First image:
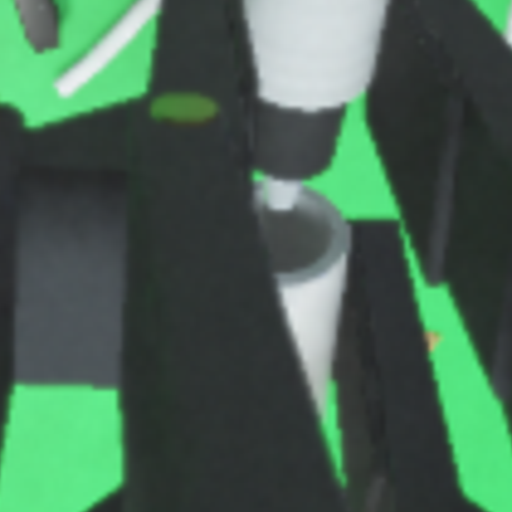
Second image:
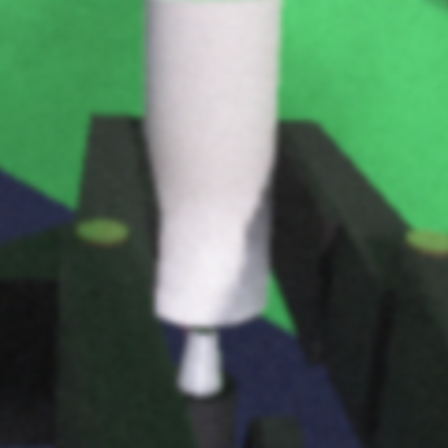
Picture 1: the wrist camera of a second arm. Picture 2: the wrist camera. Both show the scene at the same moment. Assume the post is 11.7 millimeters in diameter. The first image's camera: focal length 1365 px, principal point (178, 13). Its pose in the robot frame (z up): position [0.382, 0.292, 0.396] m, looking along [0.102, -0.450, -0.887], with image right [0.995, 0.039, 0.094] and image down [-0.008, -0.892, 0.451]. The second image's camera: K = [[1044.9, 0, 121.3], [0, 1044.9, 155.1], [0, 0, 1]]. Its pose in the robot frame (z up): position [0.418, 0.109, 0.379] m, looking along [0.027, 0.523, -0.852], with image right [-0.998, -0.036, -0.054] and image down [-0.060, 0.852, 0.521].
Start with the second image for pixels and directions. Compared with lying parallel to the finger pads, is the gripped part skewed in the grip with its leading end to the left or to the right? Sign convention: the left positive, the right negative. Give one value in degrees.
-3
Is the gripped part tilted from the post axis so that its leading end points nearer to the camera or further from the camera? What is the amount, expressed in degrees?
0°
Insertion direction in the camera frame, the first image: [0.06, -0.77, -0.63]
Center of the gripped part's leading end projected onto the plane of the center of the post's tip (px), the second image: (201, 330)
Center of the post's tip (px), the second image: (203, 330)
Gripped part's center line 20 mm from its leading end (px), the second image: (208, 157)
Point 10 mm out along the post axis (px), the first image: (270, 256)
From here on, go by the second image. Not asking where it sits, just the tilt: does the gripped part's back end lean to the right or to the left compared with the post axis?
Left
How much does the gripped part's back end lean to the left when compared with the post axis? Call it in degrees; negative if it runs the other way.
3
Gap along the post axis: 0.50 cm
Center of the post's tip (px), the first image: (279, 198)
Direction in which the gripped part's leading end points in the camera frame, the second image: [0.00, 0.95, 0.32]
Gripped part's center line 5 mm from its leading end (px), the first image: (274, 258)
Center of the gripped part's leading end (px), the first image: (277, 229)
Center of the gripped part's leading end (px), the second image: (204, 297)
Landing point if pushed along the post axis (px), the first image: (281, 199)
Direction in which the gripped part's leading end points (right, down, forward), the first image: [0.01, -0.77, -0.64]
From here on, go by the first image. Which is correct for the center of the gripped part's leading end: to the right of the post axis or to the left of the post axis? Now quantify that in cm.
0.03 cm right
